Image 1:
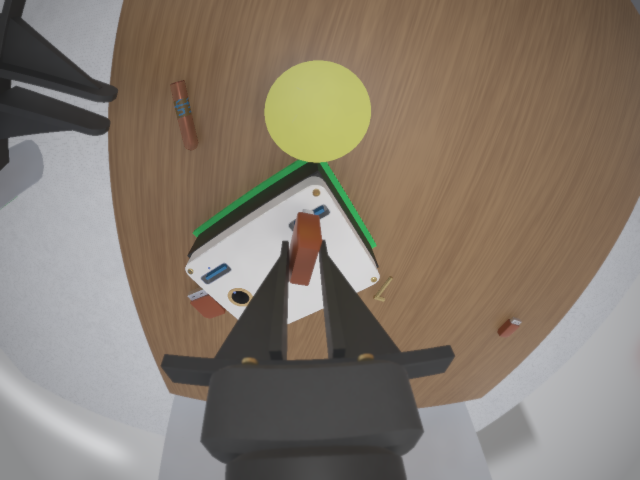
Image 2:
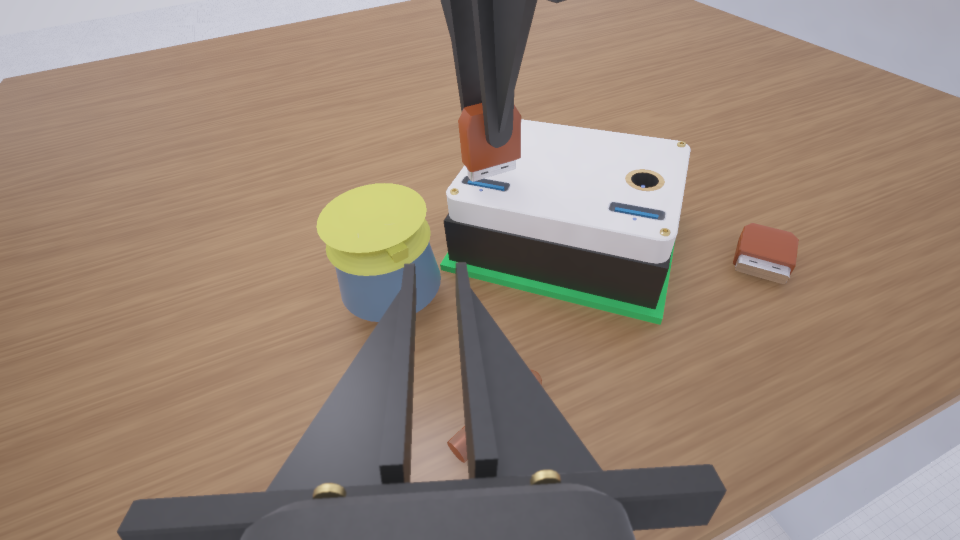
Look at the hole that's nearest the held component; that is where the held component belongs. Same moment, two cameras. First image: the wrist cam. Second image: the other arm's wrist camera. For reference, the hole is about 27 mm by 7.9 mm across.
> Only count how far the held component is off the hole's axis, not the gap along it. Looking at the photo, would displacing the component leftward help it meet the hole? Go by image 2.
Yes
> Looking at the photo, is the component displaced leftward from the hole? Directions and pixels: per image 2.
No
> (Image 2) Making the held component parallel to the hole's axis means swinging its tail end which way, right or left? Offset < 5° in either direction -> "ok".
ok
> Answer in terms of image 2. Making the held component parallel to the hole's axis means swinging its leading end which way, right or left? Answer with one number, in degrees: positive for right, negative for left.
0
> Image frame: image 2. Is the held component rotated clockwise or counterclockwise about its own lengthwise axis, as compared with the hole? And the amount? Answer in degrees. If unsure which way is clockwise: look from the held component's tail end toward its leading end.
Counterclockwise, 44°
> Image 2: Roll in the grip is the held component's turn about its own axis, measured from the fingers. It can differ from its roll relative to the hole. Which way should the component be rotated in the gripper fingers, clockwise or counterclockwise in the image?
Counterclockwise
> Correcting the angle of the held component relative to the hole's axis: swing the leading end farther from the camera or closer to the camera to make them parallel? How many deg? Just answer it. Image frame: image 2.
0°
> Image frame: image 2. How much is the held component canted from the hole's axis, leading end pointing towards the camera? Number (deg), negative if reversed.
0
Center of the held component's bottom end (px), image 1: [303, 228]
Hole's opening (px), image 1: [309, 218]
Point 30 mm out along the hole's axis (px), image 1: [310, 246]
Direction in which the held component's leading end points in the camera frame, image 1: [-0.09, -0.55, 0.83]
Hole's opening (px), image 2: [485, 183]
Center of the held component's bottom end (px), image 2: [492, 172]
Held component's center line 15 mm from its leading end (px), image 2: [491, 147]
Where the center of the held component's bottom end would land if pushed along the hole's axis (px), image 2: [492, 184]
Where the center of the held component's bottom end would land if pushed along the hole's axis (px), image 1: [303, 222]
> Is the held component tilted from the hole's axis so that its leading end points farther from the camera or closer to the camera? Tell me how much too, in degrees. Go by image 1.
0°
